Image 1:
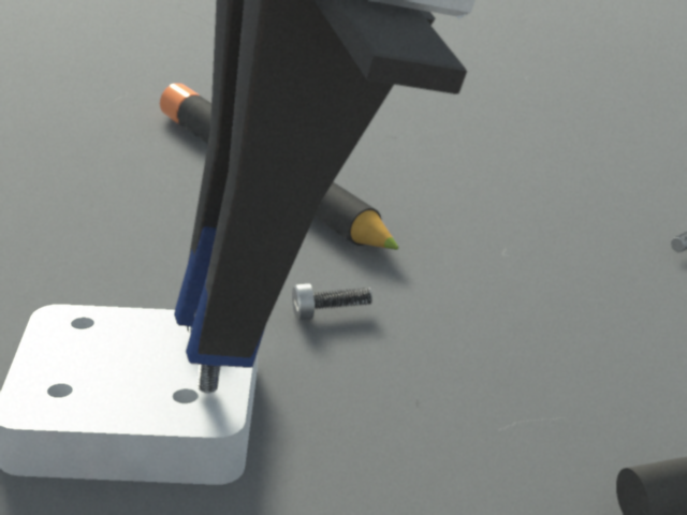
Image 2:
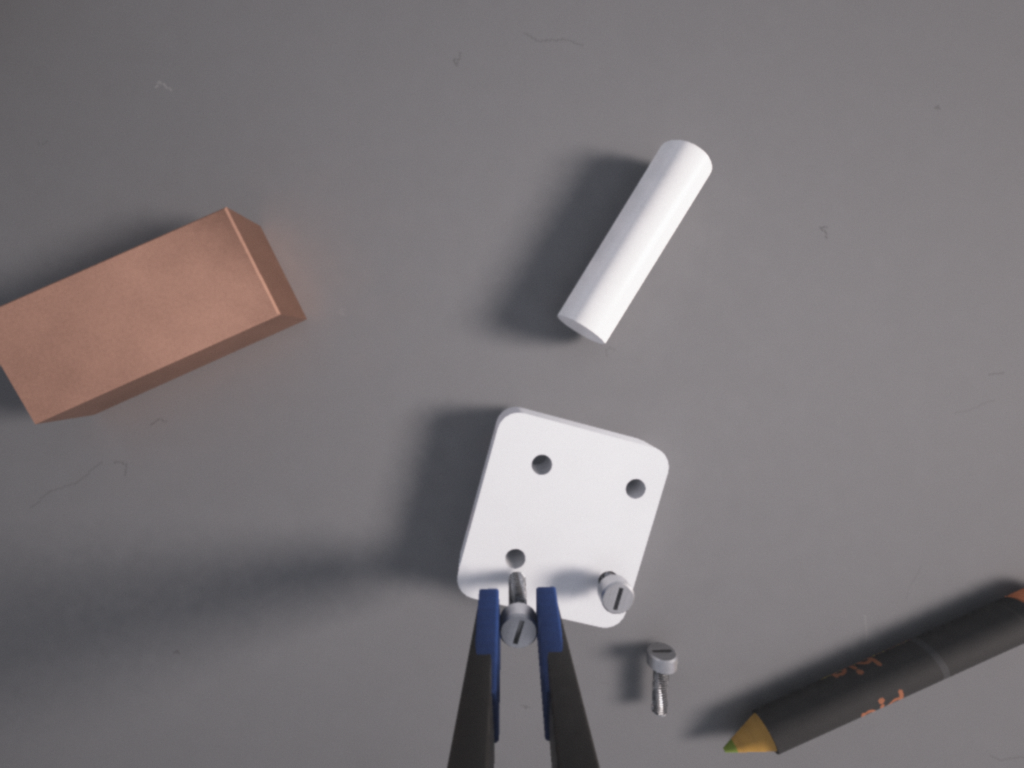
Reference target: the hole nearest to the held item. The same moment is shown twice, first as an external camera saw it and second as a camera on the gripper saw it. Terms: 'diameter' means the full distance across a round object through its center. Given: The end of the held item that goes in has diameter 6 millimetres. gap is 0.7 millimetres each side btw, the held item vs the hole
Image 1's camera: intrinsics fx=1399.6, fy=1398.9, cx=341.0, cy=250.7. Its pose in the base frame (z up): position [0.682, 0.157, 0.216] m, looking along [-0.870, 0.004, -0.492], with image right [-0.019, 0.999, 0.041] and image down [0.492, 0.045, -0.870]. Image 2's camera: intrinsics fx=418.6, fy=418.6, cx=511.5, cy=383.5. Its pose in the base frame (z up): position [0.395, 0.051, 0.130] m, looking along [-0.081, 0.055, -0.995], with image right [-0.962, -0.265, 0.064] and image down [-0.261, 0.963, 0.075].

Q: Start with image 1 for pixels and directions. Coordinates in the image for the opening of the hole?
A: (185, 396)

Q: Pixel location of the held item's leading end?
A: (207, 387)

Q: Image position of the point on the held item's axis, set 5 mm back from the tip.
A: (209, 373)

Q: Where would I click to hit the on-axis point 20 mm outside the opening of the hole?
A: (184, 335)

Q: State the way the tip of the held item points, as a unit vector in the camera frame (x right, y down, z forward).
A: [-0.14, 0.85, 0.52]

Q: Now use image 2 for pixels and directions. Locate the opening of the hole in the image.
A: (515, 558)

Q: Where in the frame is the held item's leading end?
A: (517, 578)

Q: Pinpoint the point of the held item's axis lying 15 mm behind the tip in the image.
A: (517, 608)

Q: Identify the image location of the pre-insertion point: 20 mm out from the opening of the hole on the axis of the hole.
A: (520, 591)

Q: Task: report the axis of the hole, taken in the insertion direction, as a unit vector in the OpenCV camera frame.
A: [-0.06, -0.07, 1.00]

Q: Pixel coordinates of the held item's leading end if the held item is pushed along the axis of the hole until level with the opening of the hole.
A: (516, 576)

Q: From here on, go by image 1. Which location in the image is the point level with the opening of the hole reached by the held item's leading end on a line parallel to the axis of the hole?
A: (207, 392)

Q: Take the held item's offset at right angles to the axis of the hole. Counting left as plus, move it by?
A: 6.2 mm

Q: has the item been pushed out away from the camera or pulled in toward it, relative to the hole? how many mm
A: pushed out away from the camera, 1.4 mm

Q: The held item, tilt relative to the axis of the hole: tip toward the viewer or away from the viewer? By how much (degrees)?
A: 2° away

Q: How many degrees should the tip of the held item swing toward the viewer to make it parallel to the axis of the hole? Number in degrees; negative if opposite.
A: 2

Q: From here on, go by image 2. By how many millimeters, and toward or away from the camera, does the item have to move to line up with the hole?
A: 6.3 mm toward the camera.

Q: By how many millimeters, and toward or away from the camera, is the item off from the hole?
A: 6.3 mm away from the camera.
